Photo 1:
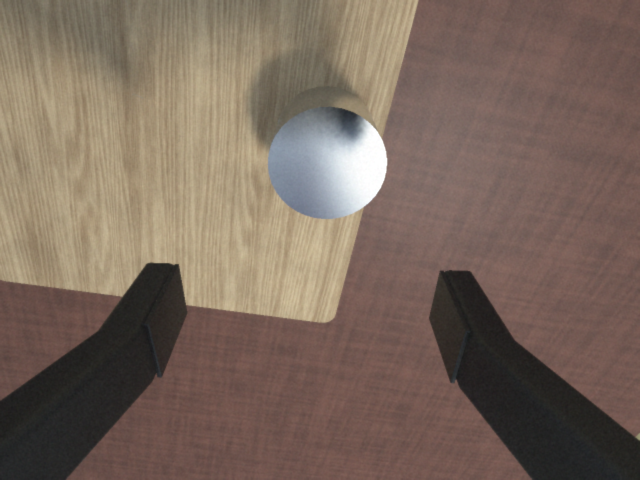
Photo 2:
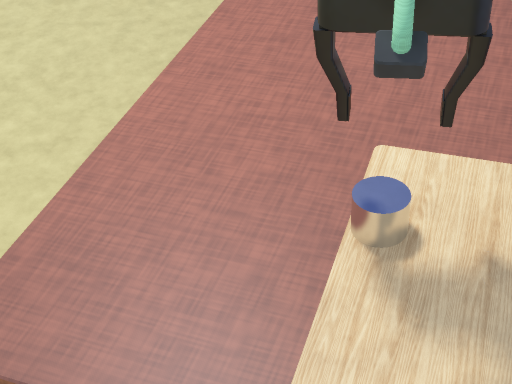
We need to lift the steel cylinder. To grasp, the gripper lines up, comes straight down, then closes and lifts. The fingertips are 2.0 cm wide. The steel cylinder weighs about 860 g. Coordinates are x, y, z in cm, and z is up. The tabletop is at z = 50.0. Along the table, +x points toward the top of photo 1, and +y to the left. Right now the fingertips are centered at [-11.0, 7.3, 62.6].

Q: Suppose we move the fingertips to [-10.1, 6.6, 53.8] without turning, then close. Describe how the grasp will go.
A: It's held firmly, and lifts cleanly.

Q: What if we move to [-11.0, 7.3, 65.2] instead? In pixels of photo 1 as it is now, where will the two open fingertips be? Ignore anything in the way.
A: [156, 351] and [457, 357]

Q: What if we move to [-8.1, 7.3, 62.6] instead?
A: [166, 209] and [448, 216]

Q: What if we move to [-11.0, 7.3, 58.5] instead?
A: [211, 225] and [409, 230]
